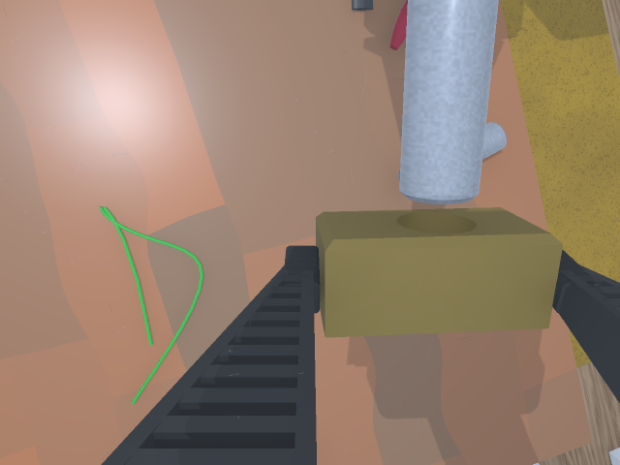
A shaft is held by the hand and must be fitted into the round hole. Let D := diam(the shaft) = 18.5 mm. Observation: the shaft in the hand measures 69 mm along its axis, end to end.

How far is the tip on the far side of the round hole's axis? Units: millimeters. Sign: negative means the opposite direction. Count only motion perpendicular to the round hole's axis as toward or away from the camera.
0.1
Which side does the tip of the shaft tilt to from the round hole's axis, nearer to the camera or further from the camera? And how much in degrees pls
Further, 1°
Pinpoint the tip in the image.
(437, 195)
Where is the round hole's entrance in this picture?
(435, 222)
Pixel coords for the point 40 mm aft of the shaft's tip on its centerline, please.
(451, 14)
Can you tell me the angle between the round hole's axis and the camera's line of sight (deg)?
74°
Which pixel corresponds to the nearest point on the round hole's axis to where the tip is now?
(437, 196)
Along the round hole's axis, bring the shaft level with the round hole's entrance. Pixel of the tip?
(435, 222)
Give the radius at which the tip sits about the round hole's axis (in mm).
0.1 mm
